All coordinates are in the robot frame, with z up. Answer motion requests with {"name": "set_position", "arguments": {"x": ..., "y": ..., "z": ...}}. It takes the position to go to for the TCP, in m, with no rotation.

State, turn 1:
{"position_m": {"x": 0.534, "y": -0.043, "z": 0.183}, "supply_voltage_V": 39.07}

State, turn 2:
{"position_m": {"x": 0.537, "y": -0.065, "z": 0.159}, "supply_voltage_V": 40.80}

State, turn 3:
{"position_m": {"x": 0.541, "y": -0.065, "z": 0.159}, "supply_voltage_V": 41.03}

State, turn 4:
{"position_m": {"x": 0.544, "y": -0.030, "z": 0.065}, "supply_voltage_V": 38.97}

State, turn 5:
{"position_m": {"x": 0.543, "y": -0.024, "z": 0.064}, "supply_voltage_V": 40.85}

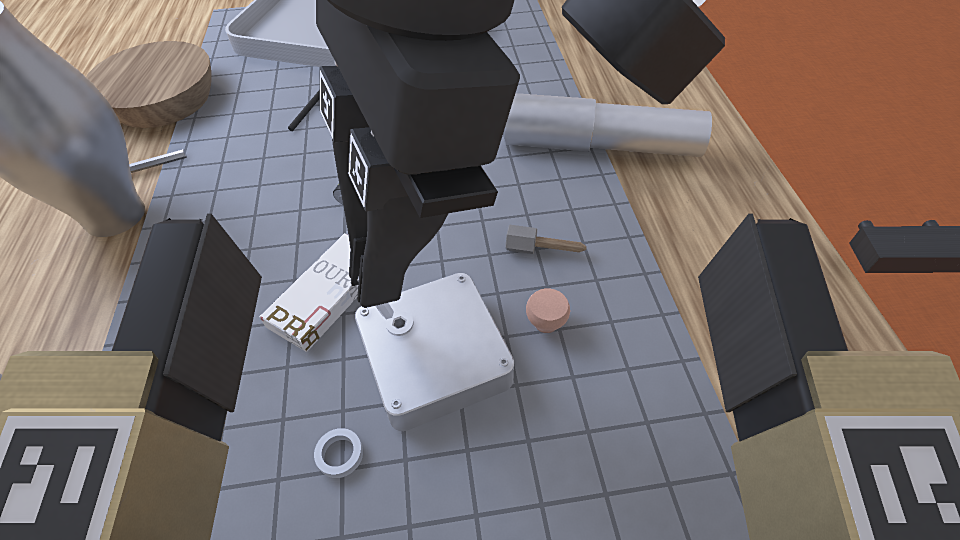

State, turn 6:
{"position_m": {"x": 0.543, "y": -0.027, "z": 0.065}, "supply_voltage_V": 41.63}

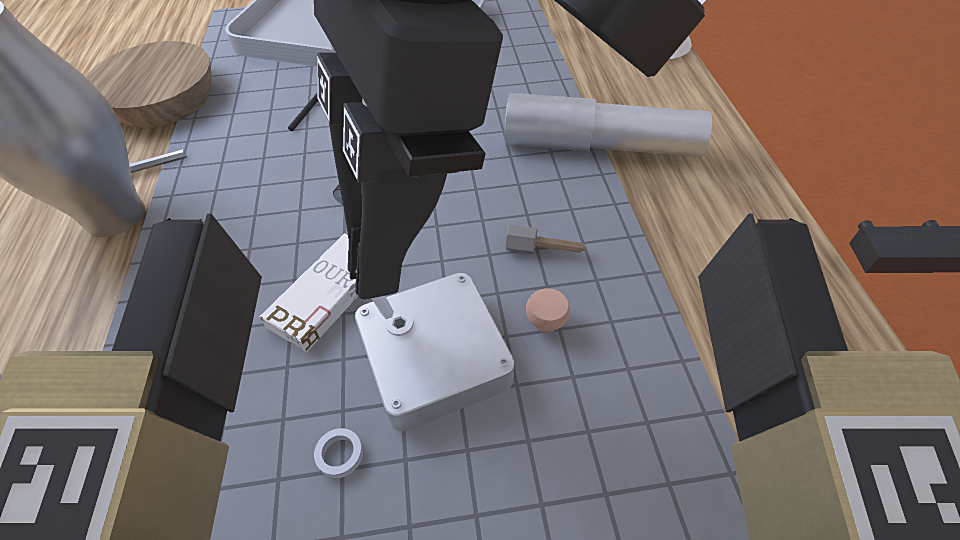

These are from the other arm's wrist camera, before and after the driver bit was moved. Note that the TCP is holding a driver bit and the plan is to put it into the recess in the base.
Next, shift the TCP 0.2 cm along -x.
{"name": "set_position", "arguments": {"x": 0.541, "y": -0.027, "z": 0.065}}

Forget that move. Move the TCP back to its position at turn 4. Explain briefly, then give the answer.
Now at {"x": 0.543, "y": -0.027, "z": 0.065}
Move by {"x": 0.001, "y": -0.003, "z": 0.000}
x: 0.543 + 0.001 = 0.544
y: -0.027 - 0.003 = -0.030
z: 0.065 + 0.000 = 0.065
So: {"name": "set_position", "arguments": {"x": 0.544, "y": -0.030, "z": 0.065}}

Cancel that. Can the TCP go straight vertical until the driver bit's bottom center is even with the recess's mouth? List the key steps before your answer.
Now at {"x": 0.543, "y": -0.027, "z": 0.065}
Move by {"x": 0.000, "y": 0.000, "z": -0.010}
x: 0.543 + 0.000 = 0.543
y: -0.027 + 0.000 = -0.027
z: 0.065 - 0.010 = 0.055
So: {"name": "set_position", "arguments": {"x": 0.543, "y": -0.027, "z": 0.055}}

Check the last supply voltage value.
41.63 V
